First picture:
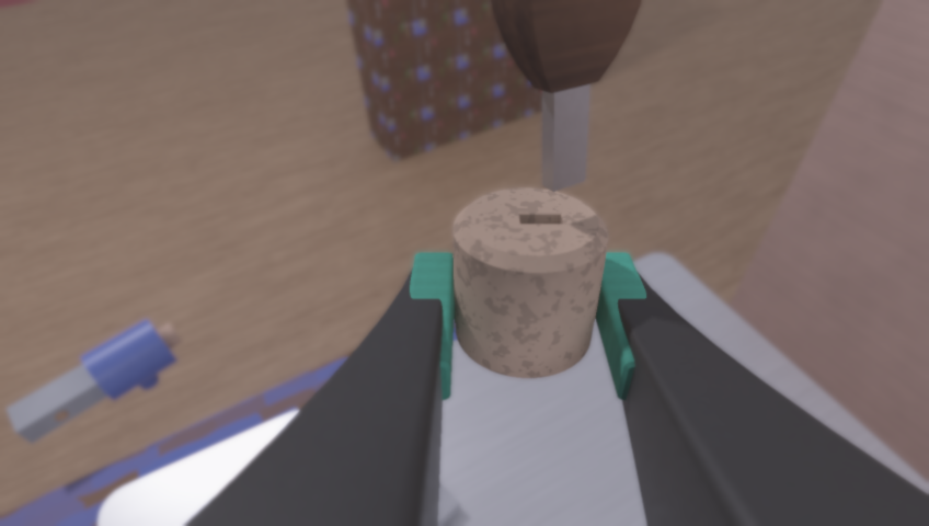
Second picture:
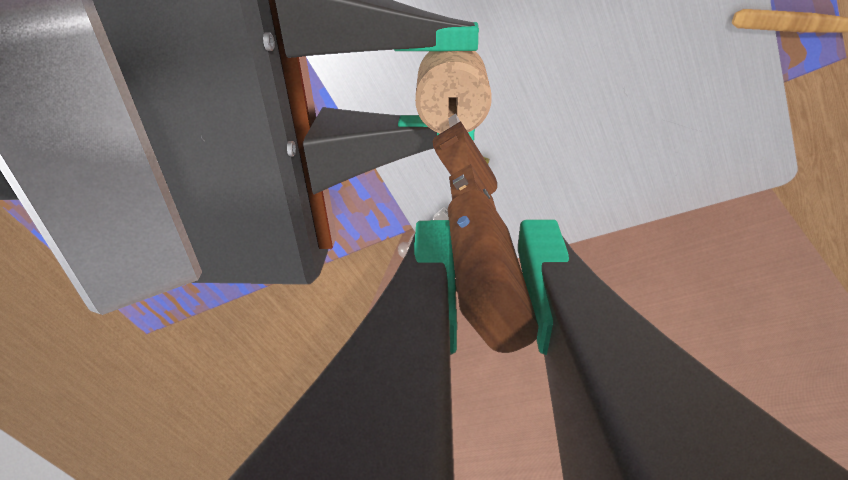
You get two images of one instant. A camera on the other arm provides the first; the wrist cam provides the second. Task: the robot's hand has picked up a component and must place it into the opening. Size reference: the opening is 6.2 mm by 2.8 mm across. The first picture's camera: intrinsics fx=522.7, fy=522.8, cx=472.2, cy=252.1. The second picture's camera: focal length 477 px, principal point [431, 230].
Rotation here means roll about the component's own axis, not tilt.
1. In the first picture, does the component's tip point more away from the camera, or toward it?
away
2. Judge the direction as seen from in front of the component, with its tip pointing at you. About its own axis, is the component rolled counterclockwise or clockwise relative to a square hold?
clockwise
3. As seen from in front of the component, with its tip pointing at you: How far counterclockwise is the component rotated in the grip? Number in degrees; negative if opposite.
-32
